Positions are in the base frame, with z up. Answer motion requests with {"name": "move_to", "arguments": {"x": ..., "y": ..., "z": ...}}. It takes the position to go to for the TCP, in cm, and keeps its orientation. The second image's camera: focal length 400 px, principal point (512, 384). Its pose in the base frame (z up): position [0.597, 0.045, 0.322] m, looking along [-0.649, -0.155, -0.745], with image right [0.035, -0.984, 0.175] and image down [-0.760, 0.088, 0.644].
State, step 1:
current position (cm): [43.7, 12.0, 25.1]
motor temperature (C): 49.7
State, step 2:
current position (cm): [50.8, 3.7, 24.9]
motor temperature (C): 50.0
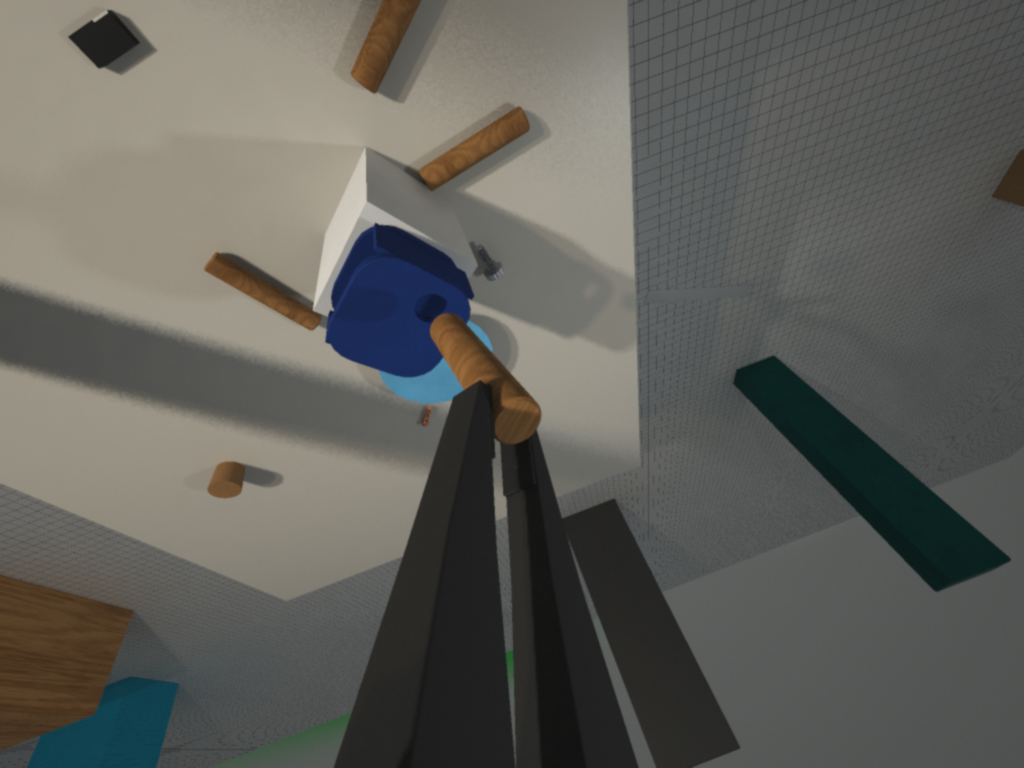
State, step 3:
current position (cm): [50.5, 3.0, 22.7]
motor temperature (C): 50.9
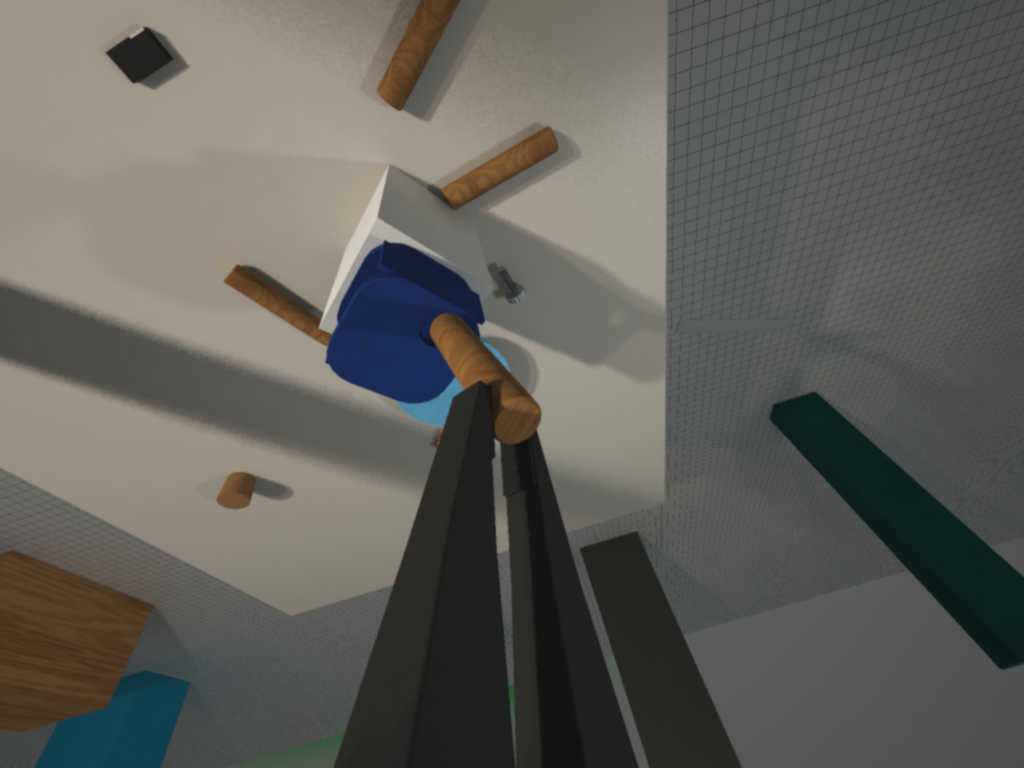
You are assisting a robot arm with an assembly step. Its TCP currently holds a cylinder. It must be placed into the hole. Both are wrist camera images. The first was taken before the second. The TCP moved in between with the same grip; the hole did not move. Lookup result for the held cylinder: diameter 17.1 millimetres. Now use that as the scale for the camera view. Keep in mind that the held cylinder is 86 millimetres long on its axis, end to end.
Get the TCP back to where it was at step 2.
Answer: {"name": "move_to", "arguments": {"x": 50.8, "y": 3.7, "z": 24.9}}
